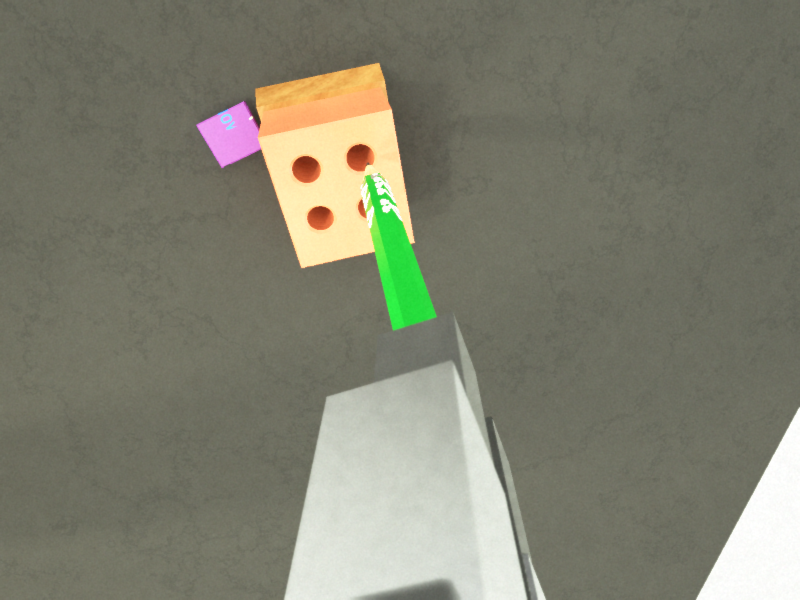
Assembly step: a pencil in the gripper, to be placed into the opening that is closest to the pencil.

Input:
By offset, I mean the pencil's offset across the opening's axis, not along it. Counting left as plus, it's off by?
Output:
-2.4 mm
